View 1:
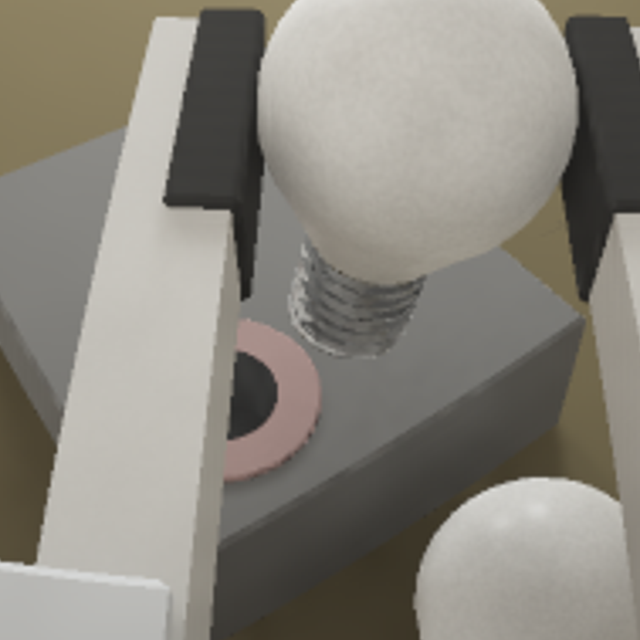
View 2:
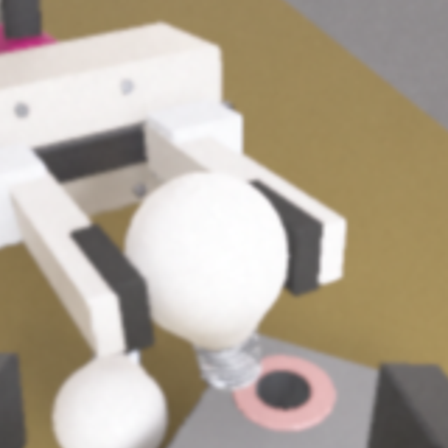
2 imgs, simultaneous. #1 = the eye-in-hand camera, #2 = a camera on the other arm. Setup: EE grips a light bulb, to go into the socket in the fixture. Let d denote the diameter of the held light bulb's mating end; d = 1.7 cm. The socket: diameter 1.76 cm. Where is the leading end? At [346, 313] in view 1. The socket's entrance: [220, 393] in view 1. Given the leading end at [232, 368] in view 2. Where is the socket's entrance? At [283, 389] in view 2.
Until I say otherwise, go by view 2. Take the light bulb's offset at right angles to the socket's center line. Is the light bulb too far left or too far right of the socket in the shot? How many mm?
Left, 15 mm
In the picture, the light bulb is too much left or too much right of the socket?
Too much left
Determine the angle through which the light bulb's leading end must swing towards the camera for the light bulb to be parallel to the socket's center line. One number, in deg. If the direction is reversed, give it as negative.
6
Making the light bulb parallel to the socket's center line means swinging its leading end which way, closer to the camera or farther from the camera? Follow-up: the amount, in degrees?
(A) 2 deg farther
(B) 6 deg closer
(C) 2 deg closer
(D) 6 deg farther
B
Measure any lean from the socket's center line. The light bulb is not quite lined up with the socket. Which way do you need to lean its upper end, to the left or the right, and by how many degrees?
To the right, 10°
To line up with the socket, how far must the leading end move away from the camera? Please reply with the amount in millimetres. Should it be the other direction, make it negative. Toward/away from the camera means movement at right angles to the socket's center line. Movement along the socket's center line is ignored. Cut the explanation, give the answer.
12
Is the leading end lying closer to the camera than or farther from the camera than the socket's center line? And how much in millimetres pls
Closer, 12 mm
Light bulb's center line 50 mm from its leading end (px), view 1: [443, 25]
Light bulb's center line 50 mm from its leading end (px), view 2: [194, 216]
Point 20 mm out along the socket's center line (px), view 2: [289, 340]
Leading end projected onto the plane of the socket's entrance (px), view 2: [230, 413]
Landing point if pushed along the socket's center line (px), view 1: [345, 390]
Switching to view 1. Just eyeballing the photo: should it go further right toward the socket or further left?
It should go further left.
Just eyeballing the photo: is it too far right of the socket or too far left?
It's too far right.
